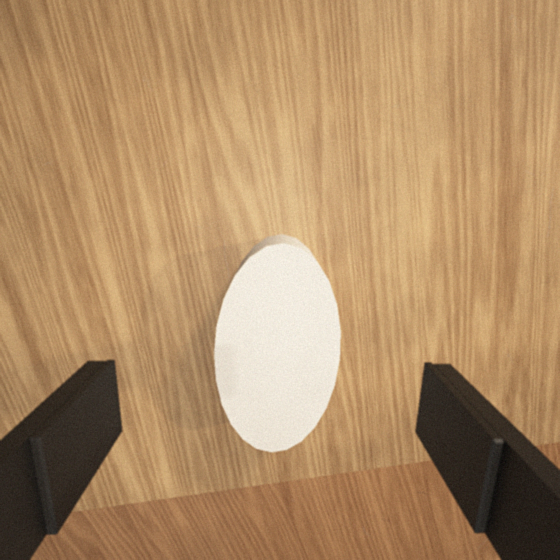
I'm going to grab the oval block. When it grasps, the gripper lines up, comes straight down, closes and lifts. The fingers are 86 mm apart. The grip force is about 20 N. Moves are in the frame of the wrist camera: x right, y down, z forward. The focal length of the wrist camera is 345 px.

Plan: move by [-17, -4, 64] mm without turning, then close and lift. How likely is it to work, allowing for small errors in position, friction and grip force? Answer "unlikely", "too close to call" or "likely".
too close to call

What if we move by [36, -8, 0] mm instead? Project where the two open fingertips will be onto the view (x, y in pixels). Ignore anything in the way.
[247, 368] and [543, 370]

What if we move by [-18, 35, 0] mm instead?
[55, 518] and [355, 517]

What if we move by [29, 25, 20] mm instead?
[232, 449] and [479, 450]

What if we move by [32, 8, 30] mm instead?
[243, 391] and [472, 392]
